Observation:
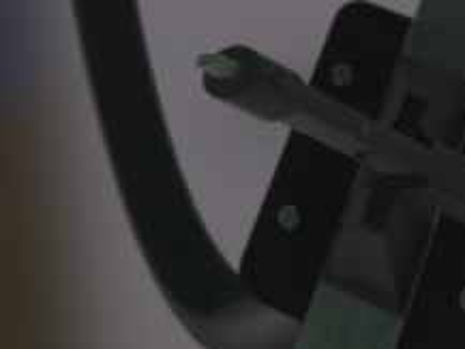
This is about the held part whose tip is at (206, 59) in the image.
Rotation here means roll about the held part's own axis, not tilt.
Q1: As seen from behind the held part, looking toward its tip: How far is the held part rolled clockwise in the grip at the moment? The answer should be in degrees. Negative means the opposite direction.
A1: +13
